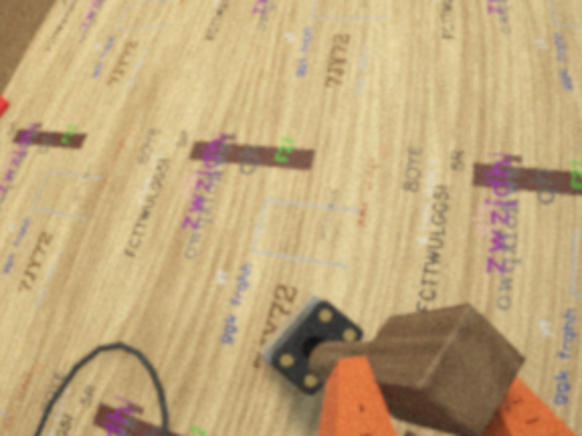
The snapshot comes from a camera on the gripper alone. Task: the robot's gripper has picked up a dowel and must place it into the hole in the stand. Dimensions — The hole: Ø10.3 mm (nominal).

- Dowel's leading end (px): (328, 362)
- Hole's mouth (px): (314, 348)
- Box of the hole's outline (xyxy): [301, 335, 327, 361]
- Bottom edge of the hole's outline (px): (314, 361)
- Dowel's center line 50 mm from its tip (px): (440, 371)
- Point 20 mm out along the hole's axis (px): (319, 351)
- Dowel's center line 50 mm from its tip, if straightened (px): (368, 389)
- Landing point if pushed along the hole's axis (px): (305, 347)
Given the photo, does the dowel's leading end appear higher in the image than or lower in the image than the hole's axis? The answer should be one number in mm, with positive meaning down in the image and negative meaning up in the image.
-0.7
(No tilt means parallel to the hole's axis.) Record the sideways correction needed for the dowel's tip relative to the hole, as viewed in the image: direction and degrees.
Right, 13°
